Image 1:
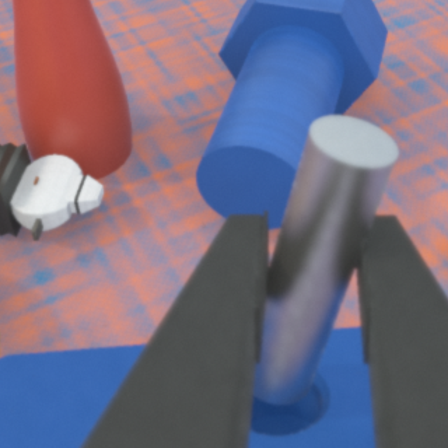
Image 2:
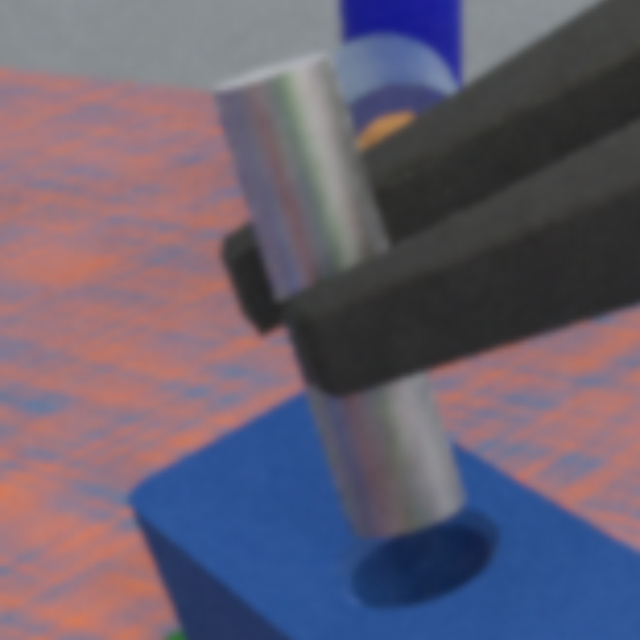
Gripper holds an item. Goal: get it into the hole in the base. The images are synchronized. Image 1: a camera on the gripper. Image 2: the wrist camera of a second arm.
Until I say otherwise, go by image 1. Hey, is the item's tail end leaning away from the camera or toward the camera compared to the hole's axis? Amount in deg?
toward, 7 deg
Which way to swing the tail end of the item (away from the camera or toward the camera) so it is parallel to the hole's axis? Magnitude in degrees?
away, 7 deg
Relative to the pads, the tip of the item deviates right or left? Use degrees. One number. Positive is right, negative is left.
-14
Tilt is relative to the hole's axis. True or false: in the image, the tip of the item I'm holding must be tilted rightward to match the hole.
True
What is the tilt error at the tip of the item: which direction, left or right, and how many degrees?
Left, 14°
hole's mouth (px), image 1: [278, 395]
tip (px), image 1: [275, 374]
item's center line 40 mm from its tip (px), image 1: [336, 193]
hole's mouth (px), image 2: [416, 556]
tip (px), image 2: [407, 514]
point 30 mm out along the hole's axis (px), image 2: [333, 321]
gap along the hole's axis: 5.5 mm
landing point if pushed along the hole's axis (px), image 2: [422, 556]
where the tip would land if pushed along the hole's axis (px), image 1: [276, 397]
